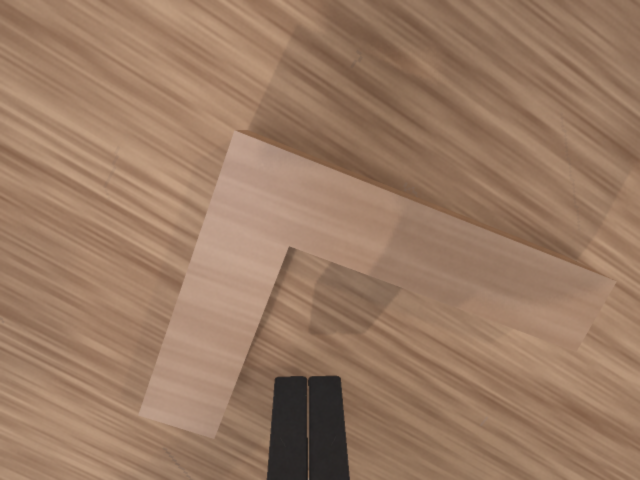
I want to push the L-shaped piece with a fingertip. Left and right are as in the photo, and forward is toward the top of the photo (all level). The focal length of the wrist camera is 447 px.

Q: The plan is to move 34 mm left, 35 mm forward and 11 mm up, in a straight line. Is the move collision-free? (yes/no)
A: no

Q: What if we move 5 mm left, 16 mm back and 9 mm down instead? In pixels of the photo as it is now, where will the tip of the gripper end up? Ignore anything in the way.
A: [292, 423]

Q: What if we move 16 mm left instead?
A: [246, 393]
